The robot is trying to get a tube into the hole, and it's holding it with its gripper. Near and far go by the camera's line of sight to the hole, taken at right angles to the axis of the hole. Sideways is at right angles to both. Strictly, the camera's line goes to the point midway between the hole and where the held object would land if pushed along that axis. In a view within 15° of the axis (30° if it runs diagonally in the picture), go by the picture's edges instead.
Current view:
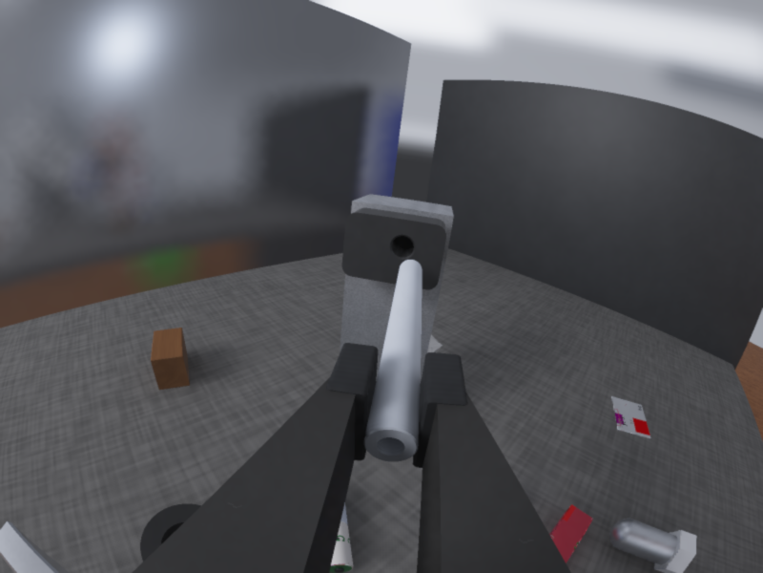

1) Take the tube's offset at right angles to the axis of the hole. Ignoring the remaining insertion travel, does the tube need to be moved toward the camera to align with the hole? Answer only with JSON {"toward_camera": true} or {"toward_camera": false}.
{"toward_camera": true}
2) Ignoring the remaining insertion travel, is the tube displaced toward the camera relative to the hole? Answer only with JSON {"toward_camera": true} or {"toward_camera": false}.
{"toward_camera": false}
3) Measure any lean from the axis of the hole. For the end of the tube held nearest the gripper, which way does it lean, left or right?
right
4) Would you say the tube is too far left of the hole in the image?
No
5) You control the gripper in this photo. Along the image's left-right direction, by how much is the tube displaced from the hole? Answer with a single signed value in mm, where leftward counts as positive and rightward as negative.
-8 mm
